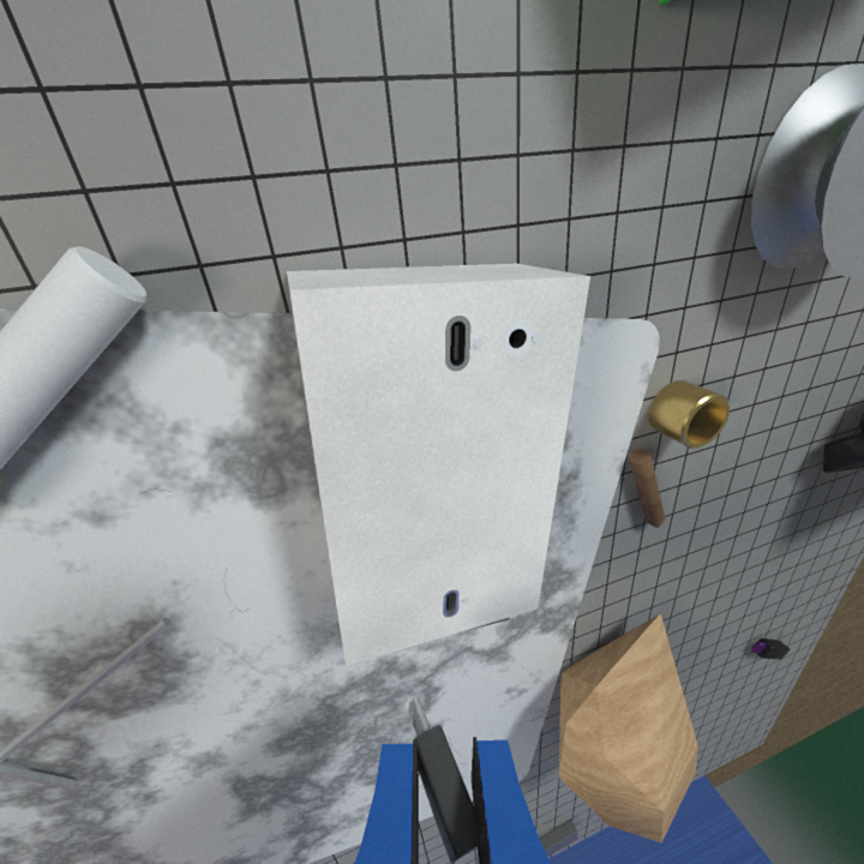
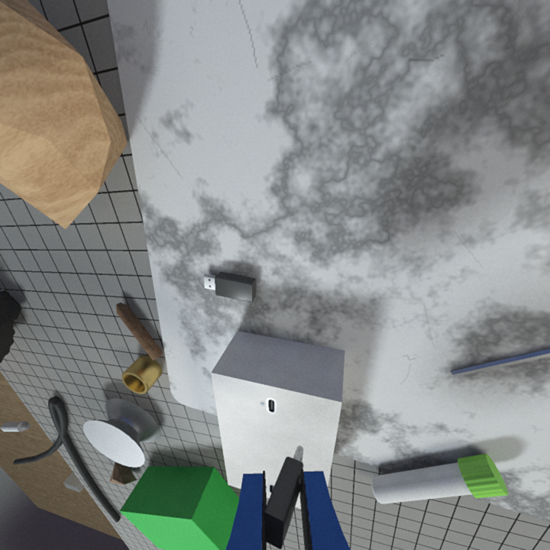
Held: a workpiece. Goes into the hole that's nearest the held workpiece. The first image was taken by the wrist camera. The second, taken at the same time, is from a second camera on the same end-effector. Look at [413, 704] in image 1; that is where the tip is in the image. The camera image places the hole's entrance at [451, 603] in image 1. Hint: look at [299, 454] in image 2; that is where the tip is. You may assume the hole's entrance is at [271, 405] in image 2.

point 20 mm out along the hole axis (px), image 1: [481, 670]
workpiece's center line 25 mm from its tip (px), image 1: [465, 843]
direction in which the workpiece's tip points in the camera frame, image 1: [-0.42, -0.61, 0.68]
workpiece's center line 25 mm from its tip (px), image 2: [274, 526]
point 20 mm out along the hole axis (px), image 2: [257, 450]
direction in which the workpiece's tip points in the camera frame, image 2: [0.37, -0.19, 0.91]
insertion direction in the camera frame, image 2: [0.26, -0.44, 0.86]
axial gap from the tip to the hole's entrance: 1.98 cm
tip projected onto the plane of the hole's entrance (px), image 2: [308, 407]
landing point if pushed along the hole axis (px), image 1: [392, 631]
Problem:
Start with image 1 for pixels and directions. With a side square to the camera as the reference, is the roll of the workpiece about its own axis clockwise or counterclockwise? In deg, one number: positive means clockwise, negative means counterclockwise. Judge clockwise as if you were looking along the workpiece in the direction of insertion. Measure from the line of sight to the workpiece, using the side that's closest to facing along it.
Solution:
9
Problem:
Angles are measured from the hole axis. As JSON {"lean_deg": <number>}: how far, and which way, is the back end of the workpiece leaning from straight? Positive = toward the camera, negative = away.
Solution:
{"lean_deg": -15}
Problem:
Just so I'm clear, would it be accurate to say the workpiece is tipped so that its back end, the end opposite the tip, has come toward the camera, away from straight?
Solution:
No
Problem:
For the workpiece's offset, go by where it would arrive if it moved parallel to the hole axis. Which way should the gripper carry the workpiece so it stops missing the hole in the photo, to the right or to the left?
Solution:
It should carry it to the right.
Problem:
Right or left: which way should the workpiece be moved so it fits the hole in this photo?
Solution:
right
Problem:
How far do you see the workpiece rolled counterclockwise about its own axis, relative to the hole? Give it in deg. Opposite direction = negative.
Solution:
1
